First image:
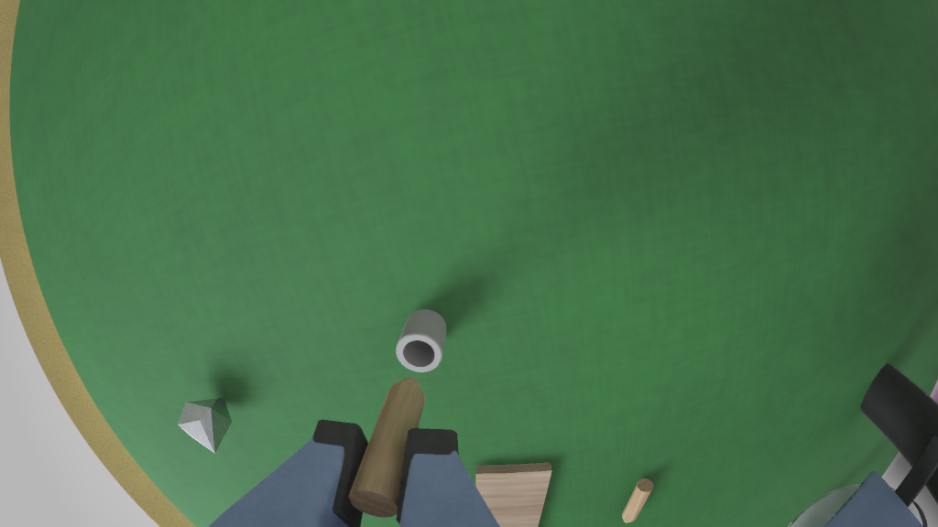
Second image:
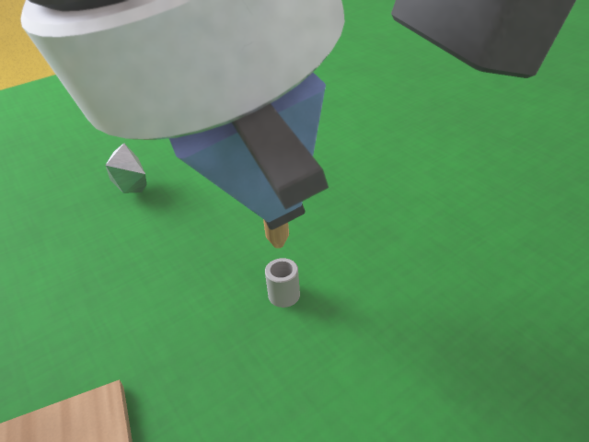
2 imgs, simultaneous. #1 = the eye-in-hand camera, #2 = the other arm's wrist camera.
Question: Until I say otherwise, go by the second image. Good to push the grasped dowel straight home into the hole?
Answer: Yes. It's lined up and straight, so guide it straight in.
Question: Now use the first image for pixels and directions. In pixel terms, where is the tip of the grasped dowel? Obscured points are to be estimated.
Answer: [410, 383]
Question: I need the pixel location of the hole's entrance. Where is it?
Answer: [418, 354]
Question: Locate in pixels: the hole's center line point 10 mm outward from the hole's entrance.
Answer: [413, 373]
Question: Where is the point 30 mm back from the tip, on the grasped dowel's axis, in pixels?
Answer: [382, 472]
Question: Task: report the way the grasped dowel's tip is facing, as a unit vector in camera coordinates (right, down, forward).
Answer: [0.05, -0.32, 0.95]
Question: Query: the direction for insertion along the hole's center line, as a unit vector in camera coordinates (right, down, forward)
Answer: [0.02, -0.31, 0.95]
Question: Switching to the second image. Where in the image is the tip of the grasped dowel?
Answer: [278, 244]
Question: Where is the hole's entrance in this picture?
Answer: [281, 269]
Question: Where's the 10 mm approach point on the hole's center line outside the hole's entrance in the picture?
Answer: [279, 252]
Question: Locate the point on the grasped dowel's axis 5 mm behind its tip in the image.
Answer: [277, 235]
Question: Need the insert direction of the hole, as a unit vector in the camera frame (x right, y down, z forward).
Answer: [0.06, 0.76, 0.65]
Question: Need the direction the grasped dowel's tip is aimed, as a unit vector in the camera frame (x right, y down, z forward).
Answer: [0.07, 0.78, 0.63]
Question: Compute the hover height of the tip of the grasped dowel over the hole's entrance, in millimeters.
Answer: 14 mm
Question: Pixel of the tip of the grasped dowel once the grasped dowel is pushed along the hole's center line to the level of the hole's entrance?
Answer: [281, 269]
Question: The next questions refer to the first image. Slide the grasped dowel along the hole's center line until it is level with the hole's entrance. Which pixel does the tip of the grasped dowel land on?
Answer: [418, 354]
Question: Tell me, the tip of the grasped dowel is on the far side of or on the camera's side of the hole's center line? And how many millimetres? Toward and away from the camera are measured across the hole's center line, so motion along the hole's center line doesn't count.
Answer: 0 mm
